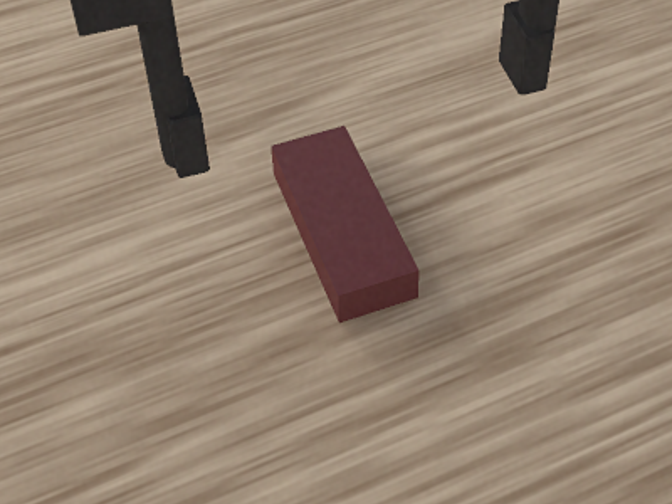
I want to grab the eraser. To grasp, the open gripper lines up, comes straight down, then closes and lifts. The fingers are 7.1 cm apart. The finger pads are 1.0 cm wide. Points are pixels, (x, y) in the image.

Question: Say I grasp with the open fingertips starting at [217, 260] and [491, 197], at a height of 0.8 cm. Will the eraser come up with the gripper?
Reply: Yes
